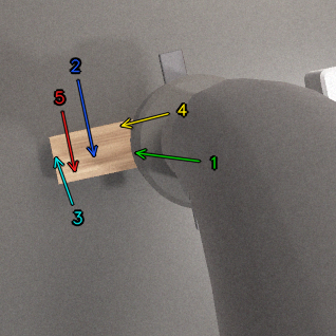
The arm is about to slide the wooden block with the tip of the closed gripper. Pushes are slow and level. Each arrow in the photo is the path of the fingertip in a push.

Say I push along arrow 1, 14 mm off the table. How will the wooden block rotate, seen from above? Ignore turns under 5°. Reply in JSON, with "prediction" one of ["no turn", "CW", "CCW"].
{"prediction": "no turn"}

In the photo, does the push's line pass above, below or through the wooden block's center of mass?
Through it

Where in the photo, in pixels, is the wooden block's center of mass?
[102, 149]

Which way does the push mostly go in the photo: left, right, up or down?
left

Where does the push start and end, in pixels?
From [199, 161] to [136, 152]
